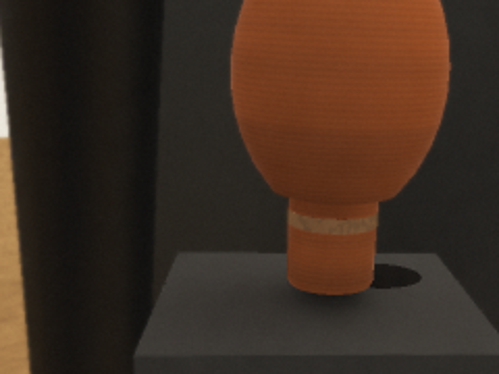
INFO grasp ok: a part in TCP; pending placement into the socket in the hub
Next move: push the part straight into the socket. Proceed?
No. Shift the part 5.3 mm to the right and 9.3 mm further from the camera. Then slide it straight in.
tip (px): (329,281)
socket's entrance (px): (377,275)
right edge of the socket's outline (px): (421,276)
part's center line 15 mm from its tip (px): (336,137)
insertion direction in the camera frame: [-0.02, 0.94, 0.35]
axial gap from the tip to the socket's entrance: 1.9 mm
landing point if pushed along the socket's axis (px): (329,297)
